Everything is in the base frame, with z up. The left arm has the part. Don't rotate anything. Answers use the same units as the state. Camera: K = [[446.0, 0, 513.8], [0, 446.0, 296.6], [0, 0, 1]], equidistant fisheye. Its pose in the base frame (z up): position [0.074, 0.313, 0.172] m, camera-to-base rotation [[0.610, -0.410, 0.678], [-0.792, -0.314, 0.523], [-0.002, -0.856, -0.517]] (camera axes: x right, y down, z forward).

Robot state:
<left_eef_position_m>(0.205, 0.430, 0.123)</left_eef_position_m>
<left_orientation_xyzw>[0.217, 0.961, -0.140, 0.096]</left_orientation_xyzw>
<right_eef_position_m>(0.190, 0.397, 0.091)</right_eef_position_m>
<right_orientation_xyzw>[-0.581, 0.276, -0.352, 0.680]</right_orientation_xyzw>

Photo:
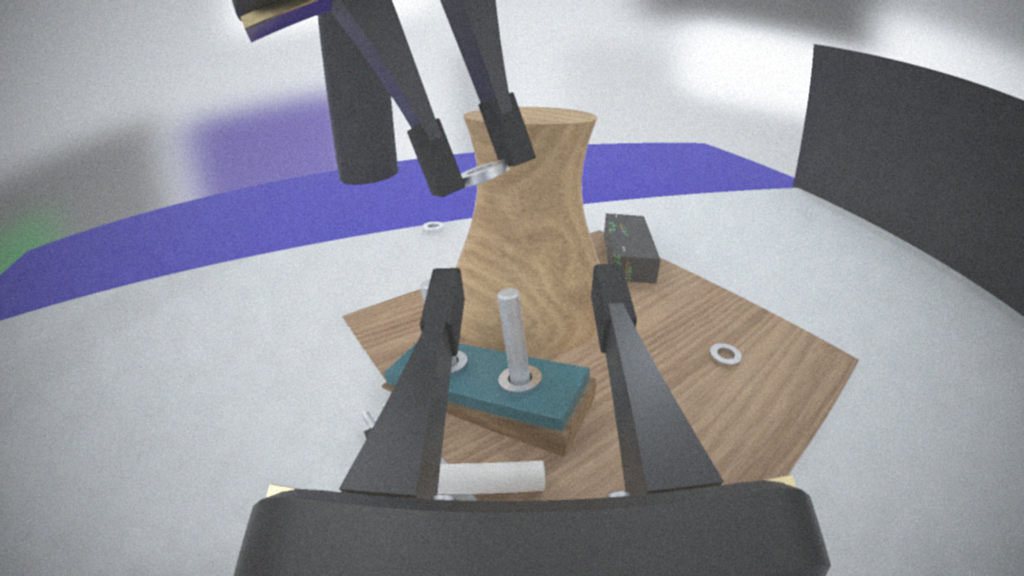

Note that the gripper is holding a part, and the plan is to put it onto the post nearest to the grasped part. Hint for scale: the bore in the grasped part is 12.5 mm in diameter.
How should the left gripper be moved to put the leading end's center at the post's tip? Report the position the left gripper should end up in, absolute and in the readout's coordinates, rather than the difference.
(0.207, 0.420, 0.072)
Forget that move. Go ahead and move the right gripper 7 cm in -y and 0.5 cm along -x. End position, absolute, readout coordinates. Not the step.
(0.185, 0.327, 0.091)
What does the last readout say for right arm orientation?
[-0.581, 0.276, -0.352, 0.680]
